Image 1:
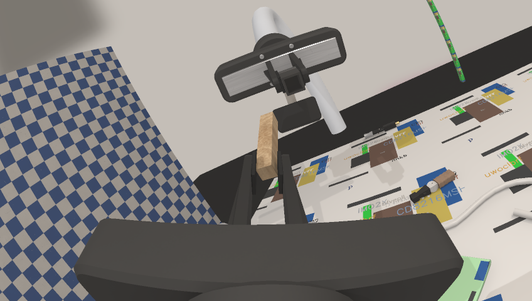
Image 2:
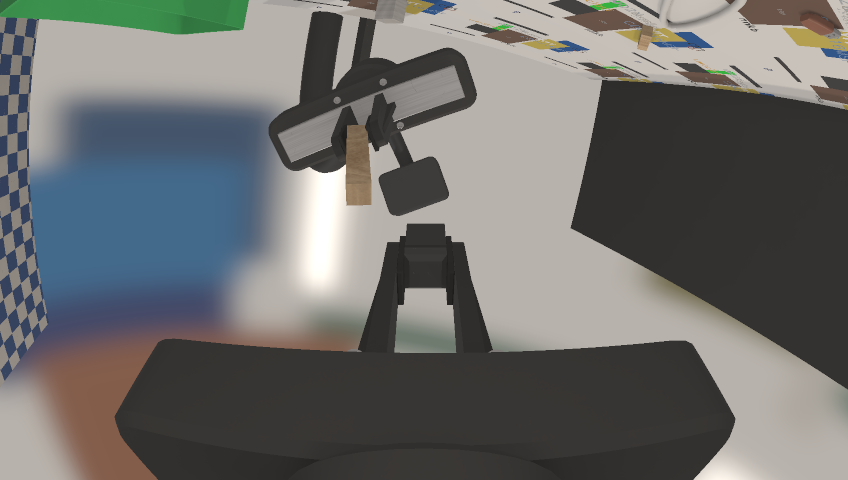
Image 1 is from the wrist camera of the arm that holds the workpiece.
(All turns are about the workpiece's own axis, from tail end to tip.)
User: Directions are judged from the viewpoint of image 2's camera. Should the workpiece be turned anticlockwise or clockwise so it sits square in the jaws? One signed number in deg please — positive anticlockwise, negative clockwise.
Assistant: 23
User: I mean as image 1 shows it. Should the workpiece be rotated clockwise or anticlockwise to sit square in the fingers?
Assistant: clockwise
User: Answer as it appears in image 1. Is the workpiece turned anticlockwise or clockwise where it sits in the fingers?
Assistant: anticlockwise
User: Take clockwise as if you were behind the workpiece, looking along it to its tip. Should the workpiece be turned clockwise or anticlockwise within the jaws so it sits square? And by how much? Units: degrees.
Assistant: 23° clockwise
